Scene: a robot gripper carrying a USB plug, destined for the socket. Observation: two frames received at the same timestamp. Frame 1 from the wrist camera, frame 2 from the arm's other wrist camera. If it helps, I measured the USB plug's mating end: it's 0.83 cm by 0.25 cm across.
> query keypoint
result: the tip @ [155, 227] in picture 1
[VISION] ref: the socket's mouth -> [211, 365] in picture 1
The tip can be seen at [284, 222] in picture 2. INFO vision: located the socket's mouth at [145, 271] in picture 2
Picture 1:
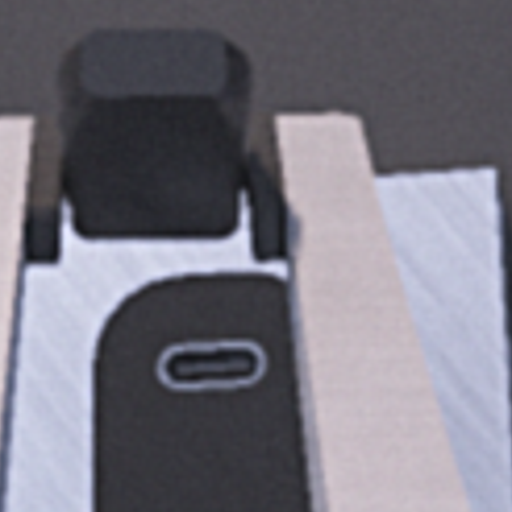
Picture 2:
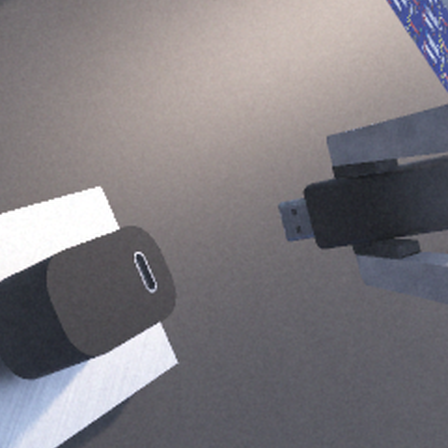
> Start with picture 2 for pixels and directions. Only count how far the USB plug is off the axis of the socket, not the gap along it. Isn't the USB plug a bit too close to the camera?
No
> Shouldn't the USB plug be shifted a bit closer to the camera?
Yes
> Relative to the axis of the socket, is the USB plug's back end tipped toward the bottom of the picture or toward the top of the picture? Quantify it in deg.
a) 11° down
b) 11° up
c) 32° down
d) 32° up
a
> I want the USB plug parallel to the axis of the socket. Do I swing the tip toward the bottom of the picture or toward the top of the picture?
down
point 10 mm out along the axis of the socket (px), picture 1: [191, 340]
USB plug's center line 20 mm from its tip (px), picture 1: [154, 153]
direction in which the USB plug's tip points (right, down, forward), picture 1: [-0.01, 0.33, 0.94]
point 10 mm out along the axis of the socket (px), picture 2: [178, 257]
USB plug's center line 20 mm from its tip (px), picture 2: [378, 204]
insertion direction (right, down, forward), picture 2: [-0.73, 0.39, 0.56]
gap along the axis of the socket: 35.5 mm
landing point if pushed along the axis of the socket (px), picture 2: [156, 276]
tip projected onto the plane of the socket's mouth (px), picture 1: [233, 331]
